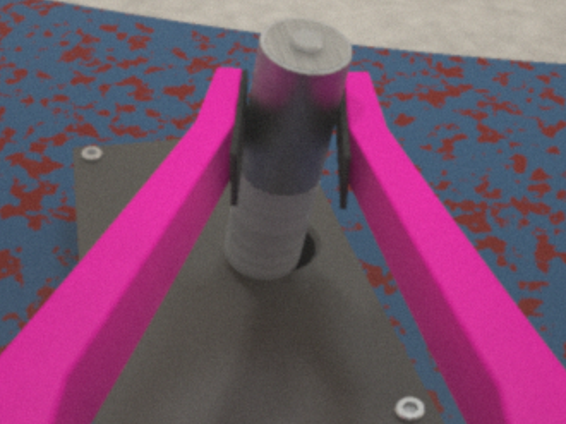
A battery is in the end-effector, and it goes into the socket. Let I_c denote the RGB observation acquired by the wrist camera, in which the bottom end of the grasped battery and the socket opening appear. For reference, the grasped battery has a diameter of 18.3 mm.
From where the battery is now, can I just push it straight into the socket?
Not yet. Tilt the battery's back end 7° left and 8° away from the camera, pivoting on its tip. Move the battery 4.0 mm right and 4.9 mm away from the camera. Then push it straight in.
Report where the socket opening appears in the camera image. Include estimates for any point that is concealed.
(278, 243)
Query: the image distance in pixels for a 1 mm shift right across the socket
4.0
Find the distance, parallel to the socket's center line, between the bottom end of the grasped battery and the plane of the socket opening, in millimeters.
1.7 mm
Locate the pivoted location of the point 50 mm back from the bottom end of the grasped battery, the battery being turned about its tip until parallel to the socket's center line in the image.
(263, 80)
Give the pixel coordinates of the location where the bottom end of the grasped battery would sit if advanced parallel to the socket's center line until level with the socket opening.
(261, 256)
